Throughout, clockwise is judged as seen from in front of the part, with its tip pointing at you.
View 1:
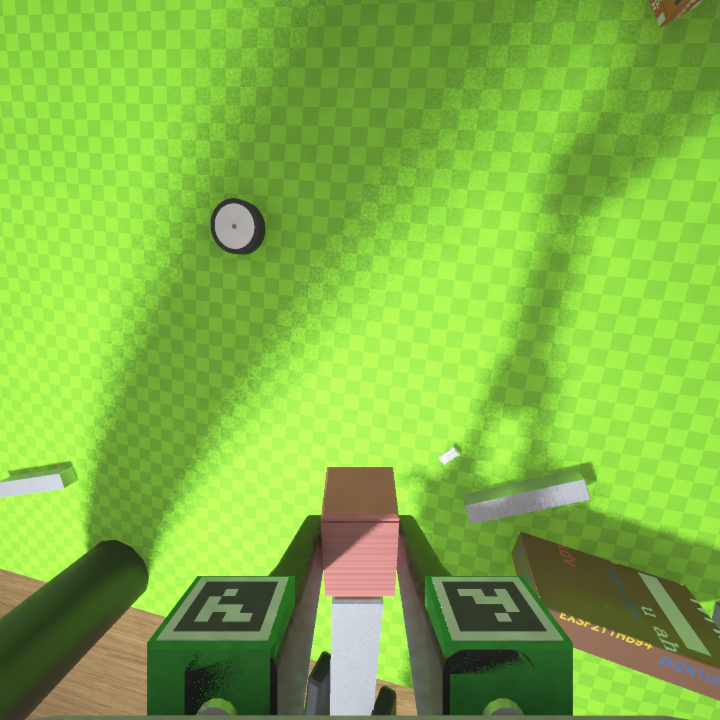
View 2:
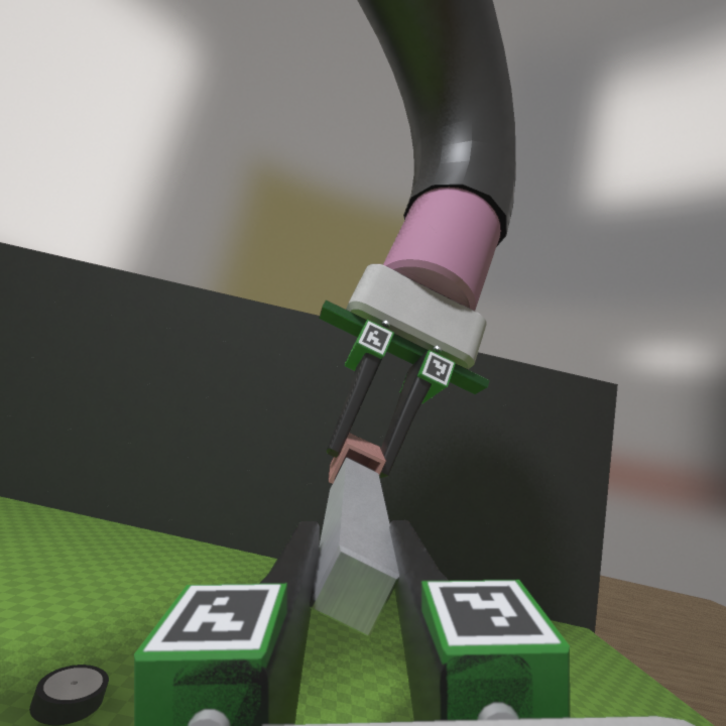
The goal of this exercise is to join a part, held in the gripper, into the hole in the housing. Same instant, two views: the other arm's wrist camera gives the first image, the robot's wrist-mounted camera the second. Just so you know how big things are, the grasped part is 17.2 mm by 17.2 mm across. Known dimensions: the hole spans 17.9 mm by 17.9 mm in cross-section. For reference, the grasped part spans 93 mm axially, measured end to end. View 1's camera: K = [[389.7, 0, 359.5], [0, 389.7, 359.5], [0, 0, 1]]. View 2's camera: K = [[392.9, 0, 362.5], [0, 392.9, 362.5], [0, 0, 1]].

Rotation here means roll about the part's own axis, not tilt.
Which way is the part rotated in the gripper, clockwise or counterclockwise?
Counterclockwise
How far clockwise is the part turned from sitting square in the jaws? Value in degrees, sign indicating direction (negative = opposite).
-27
